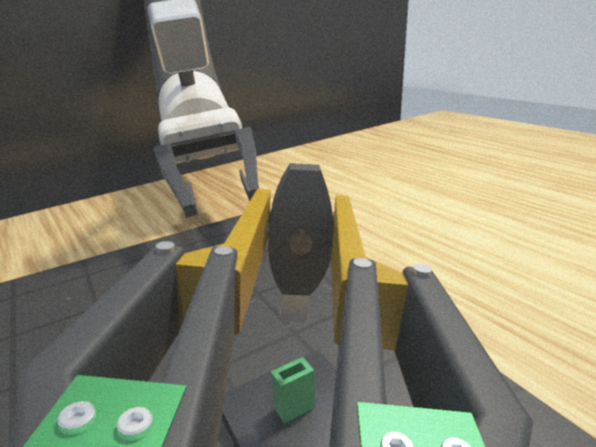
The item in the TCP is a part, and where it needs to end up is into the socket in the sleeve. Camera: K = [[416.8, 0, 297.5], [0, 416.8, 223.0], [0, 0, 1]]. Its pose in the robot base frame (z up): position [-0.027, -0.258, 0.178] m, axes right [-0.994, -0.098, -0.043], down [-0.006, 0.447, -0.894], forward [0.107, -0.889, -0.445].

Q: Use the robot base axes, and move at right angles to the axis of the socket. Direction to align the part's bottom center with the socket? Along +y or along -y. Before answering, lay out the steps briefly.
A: Move right ≈ -1.9 mm, along [-0.99, -0.15, 0.00]
Move to the far side ≈ -3.1 mm, along [0.15, -0.99, 0.00]
y: -1.9 × -0.15 + -3.1 × -0.99 = 3.4 mm
Answer: +y
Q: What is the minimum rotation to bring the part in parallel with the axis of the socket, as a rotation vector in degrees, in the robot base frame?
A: [-4, 6, 0]
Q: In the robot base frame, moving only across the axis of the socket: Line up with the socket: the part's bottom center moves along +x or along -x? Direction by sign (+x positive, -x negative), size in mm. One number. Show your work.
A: Move right ≈ -1.9 mm, along [-0.99, -0.15, 0.00]
Move to the far side ≈ -3.1 mm, along [0.15, -0.99, 0.00]
x: -1.9 × -0.99 + -3.1 × 0.15 = 1.4 mm
Answer: 1.4
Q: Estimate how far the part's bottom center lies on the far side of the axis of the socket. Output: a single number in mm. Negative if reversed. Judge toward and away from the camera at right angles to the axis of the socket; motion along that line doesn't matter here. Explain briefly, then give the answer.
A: Bottom at (293, 320), socket at (292, 370)
Gap along the axis ≈ 26.4 mm
Pushed straight in, it lands at (296, 365)
Its miss has a component of 5.1 px to the far side
Scale that way ≈ 1.66 px/mm
Offset = 5.1 / 1.66 = 3.1 mm
Answer: 3.1
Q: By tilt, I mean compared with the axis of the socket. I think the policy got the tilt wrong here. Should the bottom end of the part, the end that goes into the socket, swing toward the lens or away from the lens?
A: away
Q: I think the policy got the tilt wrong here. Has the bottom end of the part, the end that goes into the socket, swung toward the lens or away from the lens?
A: toward
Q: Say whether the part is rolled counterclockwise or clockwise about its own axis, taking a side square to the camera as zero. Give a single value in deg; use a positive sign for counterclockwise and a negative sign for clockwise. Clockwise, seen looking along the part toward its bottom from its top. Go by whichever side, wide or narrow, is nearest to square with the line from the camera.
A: 4
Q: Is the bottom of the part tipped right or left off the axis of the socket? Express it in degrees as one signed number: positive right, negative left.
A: -6
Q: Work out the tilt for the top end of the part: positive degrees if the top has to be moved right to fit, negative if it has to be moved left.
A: -6°
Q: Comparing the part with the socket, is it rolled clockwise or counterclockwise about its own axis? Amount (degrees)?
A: 28 degrees clockwise
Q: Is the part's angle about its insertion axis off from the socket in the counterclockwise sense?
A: No.
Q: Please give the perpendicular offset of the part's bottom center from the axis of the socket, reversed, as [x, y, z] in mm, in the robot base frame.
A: [1.4, 3.3, 0.0]
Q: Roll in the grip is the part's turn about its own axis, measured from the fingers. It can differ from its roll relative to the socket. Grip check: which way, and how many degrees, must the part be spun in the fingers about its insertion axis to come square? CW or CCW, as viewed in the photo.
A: CW 5°
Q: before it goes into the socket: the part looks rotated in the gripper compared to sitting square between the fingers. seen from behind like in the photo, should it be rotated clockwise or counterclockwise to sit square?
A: clockwise
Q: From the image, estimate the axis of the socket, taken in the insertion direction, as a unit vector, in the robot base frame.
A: [0.00, 0.00, -1.00]
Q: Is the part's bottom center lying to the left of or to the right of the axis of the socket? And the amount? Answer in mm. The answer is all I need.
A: 1.9 mm right
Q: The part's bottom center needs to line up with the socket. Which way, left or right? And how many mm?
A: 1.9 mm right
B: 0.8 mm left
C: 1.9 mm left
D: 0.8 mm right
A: C
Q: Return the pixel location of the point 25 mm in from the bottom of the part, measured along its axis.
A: (297, 269)
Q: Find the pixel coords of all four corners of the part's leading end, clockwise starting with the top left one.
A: (283, 317), (303, 318), (303, 322), (283, 322)
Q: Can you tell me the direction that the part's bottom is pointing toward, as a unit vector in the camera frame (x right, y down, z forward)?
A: [-0.07, 0.92, 0.39]
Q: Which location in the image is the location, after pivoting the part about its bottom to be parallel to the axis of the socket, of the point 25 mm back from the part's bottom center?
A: (290, 271)
